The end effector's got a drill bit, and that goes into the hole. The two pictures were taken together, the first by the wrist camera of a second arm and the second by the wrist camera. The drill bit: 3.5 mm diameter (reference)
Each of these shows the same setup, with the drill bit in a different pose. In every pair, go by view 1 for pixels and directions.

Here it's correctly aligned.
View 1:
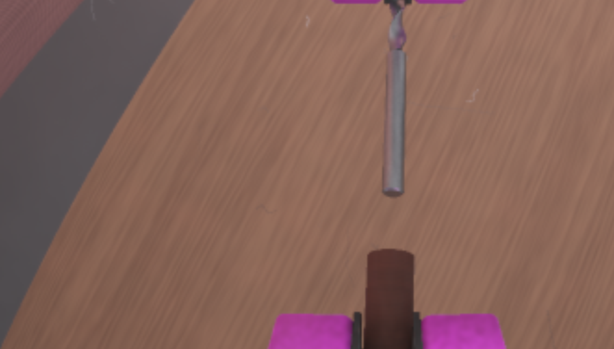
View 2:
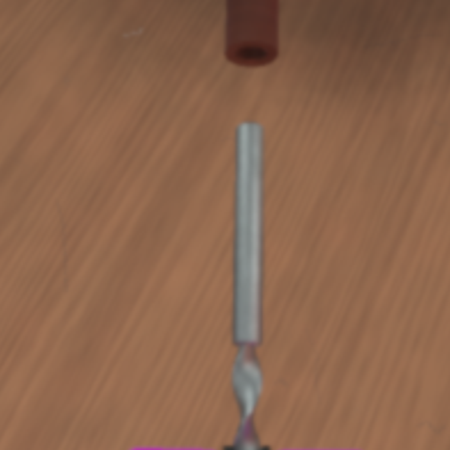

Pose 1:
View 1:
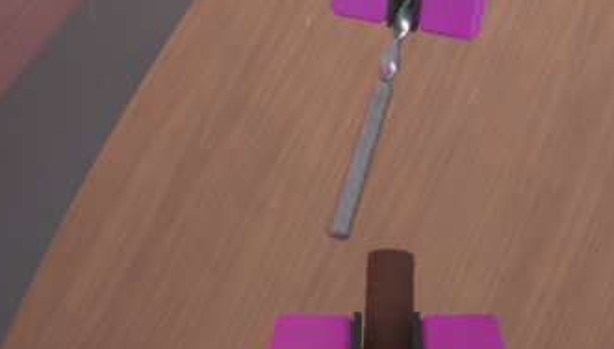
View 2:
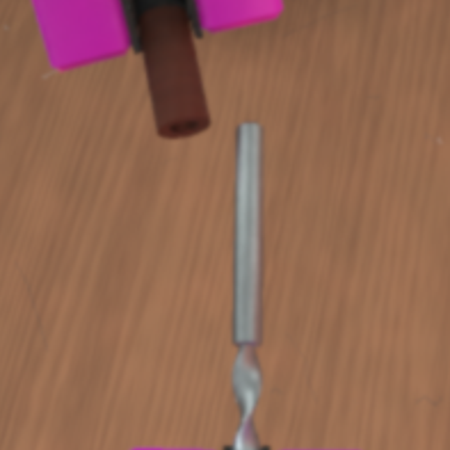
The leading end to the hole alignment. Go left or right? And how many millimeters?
8.0 mm right
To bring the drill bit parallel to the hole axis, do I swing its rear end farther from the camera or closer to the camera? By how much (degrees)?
4° farther
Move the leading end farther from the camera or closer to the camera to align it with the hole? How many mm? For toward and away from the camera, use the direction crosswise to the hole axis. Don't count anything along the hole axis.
1.0 mm farther
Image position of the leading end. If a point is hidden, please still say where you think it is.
[336, 237]
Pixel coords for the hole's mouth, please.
[390, 256]

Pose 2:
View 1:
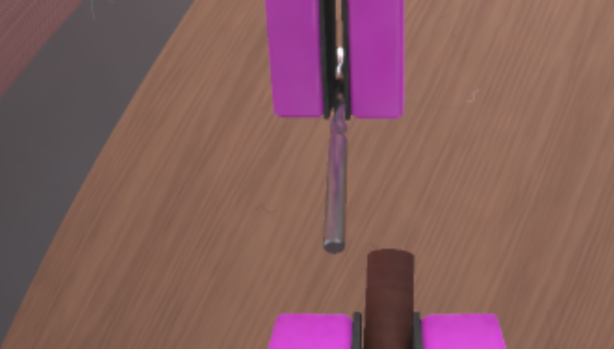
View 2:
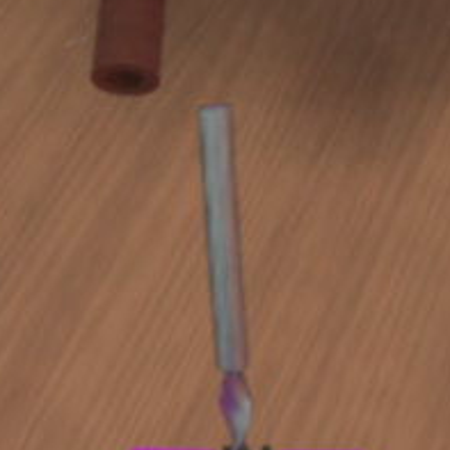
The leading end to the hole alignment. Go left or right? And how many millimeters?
8.5 mm right
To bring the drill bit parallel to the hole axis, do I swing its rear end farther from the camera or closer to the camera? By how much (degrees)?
24° closer
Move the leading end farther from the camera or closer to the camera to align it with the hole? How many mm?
2.6 mm closer
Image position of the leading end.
[334, 247]
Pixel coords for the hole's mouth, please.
[390, 256]

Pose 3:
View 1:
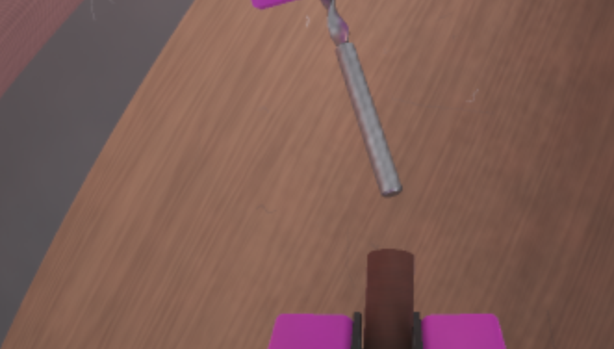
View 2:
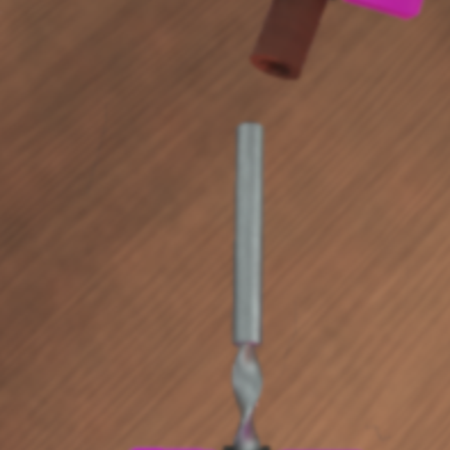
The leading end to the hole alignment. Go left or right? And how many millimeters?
0.0 mm
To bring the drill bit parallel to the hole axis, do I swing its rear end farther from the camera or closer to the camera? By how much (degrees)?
7° farther
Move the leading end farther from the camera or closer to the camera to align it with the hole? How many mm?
2.1 mm farther
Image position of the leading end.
[392, 194]
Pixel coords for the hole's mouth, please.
[390, 256]

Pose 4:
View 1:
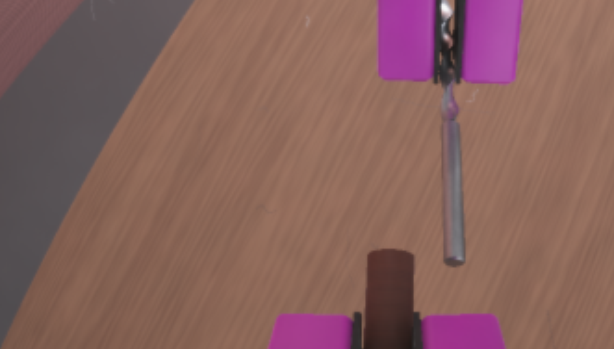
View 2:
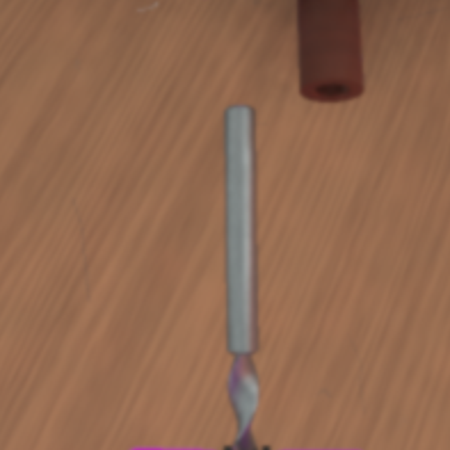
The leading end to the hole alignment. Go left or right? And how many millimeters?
9.5 mm left
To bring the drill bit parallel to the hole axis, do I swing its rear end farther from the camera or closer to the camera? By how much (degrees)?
7° closer
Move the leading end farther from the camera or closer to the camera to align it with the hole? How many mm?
4.4 mm closer
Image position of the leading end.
[454, 263]
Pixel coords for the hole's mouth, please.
[390, 256]
